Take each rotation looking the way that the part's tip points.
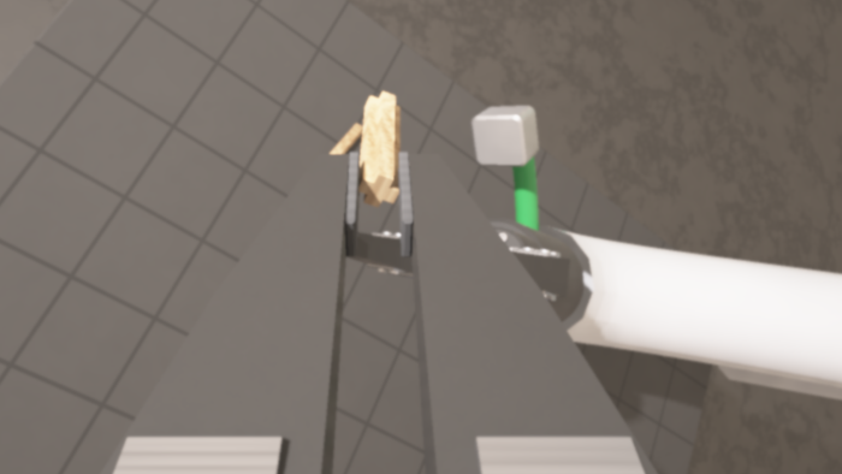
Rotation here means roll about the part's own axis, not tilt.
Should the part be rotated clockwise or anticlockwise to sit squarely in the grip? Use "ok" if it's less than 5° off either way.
anticlockwise
